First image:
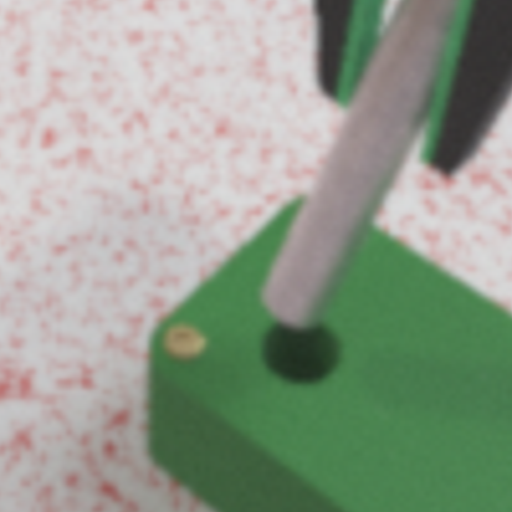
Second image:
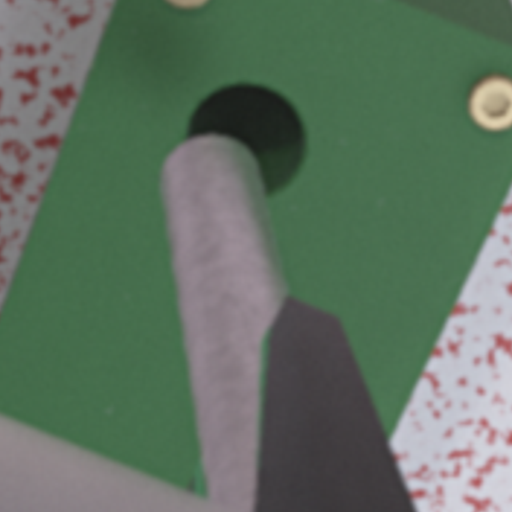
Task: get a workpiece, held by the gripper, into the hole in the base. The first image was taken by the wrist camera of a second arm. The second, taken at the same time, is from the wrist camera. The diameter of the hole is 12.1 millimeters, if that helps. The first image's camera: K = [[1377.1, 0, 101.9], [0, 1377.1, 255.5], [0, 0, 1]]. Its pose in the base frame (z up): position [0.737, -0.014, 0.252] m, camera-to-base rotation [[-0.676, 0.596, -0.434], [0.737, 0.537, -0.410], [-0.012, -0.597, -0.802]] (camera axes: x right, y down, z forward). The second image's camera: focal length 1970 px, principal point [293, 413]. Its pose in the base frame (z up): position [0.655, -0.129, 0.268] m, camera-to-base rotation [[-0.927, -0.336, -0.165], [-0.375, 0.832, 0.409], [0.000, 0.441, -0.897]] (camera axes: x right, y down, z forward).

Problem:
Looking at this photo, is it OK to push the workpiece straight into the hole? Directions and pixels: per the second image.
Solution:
No. Swing the workpiece's rear end 9° to the left and 9° toward the viewer, pivoting on its tip. Shift the workpiece 3.0 mm to the right and 1.3 mm away from the viewer. Then guide it straight in.
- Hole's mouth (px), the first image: [300, 348]
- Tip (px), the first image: [295, 300]
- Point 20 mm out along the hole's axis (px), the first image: [315, 270]
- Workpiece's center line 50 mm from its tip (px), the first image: [430, 29]
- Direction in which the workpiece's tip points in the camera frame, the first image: [-0.20, 0.63, 0.75]
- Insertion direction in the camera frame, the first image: [0.01, 0.60, 0.80]
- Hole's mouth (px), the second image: [245, 142]
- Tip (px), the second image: [209, 180]
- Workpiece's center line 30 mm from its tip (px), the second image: [245, 362]
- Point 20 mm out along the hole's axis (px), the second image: [240, 211]
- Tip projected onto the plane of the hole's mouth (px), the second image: [216, 127]
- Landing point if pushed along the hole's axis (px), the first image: [285, 361]

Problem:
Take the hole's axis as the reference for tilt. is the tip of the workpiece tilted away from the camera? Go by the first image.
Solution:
no

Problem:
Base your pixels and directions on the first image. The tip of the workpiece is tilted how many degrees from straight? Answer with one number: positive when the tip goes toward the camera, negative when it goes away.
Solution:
+6°
